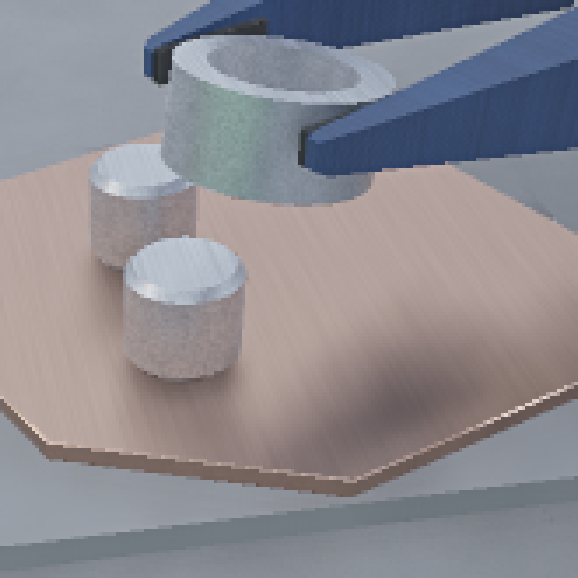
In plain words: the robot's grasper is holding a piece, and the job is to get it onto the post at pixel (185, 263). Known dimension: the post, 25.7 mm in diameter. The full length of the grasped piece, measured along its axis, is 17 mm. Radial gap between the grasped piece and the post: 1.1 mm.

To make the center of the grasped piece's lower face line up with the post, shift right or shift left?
Left
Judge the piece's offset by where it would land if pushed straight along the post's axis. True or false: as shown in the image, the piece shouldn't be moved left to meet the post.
False
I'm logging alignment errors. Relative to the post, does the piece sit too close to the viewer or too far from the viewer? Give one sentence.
It sits too close to the viewer.
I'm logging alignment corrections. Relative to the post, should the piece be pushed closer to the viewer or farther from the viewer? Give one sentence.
It should be pushed farther from the viewer.
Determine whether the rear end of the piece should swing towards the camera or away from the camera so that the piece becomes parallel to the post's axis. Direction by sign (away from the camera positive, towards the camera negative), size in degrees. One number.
-7
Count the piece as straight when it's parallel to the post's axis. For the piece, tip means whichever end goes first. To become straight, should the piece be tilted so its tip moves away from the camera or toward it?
It should be tilted so its tip moves away from the camera.
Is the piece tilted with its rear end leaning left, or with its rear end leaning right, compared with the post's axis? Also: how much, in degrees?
Right, 6°
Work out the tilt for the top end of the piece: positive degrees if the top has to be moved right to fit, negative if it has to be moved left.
-6°
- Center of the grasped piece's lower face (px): (265, 165)
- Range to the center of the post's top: 29.1 cm
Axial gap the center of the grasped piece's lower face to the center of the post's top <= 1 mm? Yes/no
No
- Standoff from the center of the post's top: 26.6 mm
